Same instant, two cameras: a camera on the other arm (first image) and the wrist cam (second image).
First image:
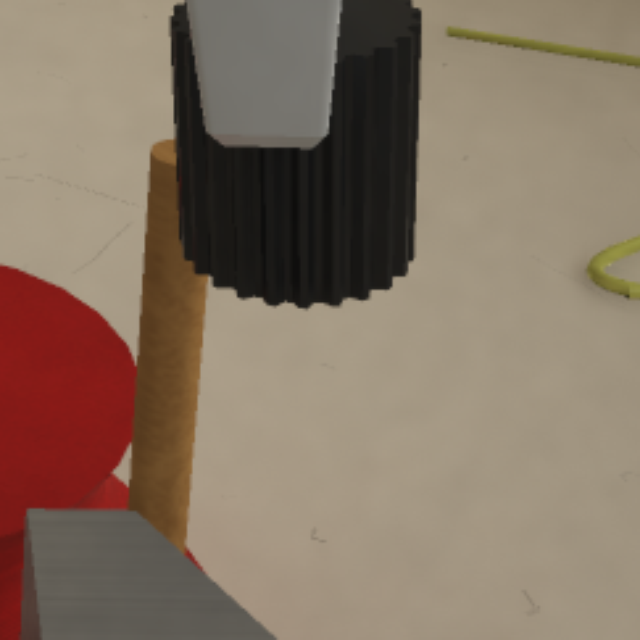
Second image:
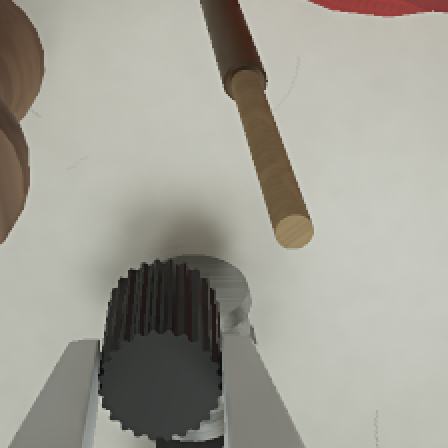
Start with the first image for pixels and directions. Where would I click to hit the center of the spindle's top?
(184, 152)

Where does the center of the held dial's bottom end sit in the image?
(294, 242)

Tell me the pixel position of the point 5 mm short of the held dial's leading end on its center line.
(294, 179)

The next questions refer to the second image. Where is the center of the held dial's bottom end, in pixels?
(163, 309)

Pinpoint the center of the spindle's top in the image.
(294, 232)

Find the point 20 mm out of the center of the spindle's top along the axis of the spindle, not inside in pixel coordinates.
(323, 322)

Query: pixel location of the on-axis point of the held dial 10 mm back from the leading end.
(161, 351)

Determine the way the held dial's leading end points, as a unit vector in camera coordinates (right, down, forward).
[-0.02, -0.22, 0.97]

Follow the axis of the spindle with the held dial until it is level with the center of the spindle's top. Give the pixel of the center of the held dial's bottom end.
(162, 296)

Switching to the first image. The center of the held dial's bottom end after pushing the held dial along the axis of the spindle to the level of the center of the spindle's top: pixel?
(290, 278)

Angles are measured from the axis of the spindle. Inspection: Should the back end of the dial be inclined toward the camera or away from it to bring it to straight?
The back end should be inclined 5° away from the camera.

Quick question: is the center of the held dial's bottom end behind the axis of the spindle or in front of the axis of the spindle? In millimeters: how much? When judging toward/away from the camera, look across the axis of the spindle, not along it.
19.4 mm in front

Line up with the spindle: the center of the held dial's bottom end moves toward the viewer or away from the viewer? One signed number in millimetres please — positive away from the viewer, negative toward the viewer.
19.4

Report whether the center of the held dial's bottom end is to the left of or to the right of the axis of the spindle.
right

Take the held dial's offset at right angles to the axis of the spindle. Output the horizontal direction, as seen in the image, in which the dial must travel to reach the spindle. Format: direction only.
left

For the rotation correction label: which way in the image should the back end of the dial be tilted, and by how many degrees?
Right, 6°

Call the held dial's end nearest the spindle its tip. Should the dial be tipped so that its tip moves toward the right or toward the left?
Its tip should move toward the left.
